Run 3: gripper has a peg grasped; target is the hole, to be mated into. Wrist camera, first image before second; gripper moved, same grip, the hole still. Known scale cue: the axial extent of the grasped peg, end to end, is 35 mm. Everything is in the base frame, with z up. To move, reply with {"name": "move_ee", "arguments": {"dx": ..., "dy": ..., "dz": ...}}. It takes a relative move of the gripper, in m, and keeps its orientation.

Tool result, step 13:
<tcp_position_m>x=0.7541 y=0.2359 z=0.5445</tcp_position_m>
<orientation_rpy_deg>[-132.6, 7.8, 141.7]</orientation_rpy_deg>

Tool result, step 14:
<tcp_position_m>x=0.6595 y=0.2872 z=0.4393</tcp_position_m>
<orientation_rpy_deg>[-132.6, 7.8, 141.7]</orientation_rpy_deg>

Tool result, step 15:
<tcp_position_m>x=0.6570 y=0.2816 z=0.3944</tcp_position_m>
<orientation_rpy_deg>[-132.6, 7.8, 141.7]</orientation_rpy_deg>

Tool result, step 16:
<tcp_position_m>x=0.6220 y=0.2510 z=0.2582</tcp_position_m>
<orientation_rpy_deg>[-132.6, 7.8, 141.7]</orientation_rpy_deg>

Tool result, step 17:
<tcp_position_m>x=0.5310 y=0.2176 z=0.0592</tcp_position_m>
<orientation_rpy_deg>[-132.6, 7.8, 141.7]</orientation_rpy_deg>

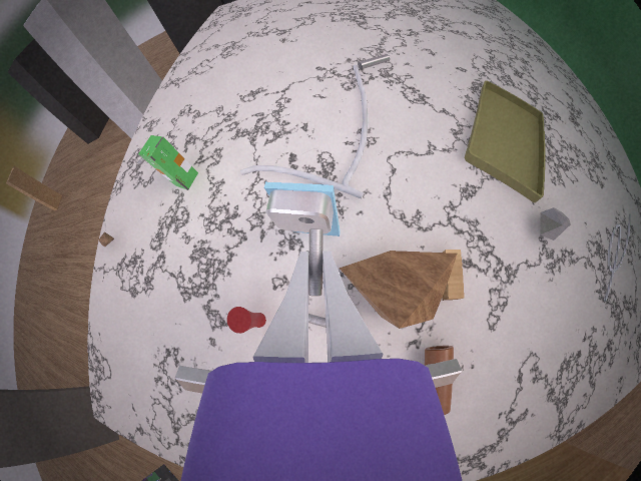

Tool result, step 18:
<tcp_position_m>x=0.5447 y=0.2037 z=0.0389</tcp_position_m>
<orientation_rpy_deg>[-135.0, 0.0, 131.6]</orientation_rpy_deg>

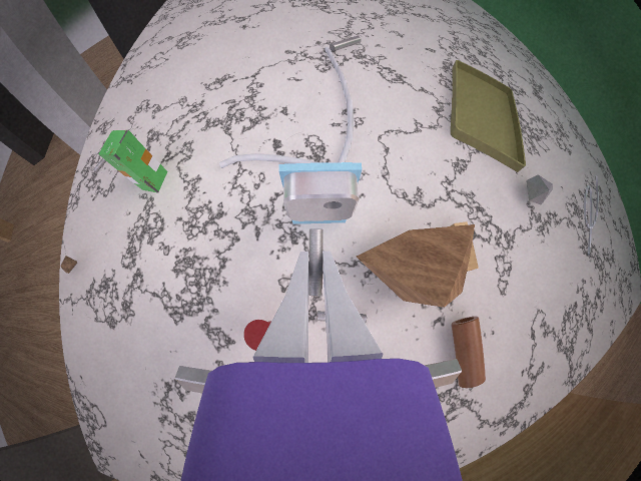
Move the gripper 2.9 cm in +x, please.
{"name": "move_ee", "arguments": {"dx": 0.0290, "dy": 0.0000, "dz": 0.0000}}
